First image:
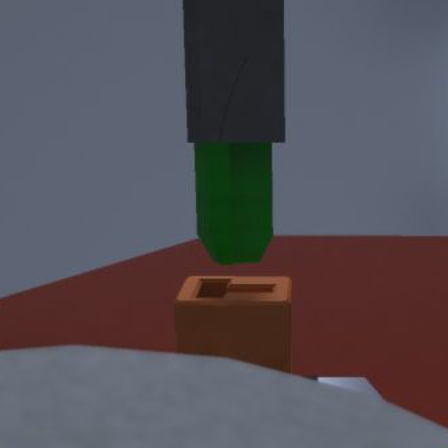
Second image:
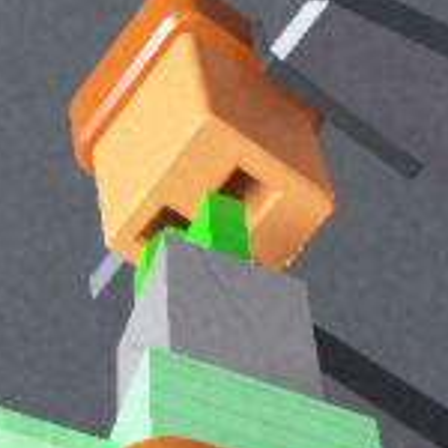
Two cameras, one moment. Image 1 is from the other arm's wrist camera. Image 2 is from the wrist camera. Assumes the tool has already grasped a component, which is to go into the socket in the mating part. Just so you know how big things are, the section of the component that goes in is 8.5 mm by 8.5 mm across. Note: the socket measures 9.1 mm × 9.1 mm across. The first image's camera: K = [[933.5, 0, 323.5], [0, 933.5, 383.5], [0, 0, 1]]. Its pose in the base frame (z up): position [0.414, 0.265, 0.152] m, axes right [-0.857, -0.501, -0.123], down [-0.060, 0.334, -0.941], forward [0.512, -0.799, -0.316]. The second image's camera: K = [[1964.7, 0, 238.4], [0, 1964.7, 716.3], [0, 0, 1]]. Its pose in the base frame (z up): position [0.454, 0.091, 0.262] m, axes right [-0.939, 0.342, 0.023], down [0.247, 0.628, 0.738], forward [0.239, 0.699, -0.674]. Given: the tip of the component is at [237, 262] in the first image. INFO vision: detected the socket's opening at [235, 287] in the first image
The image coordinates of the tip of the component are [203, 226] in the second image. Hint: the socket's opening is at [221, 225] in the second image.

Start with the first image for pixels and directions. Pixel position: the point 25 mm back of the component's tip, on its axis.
[232, 50]
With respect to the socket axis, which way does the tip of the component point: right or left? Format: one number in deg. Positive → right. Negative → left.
0
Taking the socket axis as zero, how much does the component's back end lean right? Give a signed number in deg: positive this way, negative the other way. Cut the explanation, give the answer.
0
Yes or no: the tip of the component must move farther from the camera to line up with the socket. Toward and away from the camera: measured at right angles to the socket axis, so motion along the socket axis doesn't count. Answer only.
No
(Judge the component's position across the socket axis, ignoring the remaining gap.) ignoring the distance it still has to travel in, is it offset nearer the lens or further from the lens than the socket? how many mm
further from the lens, 2.2 mm
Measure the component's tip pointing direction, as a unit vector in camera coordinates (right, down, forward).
[0.00, 0.97, 0.25]
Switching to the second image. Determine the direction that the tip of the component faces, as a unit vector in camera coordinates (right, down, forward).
[-0.05, -0.64, 0.77]
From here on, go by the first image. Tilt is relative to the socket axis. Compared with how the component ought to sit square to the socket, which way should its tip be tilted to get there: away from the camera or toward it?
Away from the camera
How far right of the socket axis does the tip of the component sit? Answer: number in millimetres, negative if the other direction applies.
0.3
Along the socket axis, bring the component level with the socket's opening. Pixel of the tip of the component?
[237, 283]
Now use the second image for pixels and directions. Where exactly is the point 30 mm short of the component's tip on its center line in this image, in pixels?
[218, 428]
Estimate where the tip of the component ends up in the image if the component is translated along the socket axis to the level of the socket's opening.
[200, 209]
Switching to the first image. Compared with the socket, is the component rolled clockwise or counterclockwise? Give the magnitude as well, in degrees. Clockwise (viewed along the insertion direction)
Counterclockwise, 16°
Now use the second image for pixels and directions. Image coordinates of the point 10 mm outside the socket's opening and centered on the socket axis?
[235, 289]
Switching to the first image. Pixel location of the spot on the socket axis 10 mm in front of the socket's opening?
[233, 206]
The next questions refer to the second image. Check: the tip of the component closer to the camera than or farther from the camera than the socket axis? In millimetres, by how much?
Closer, 1.8 mm
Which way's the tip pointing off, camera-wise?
Away from the camera.
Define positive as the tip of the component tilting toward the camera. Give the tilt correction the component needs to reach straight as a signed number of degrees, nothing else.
3
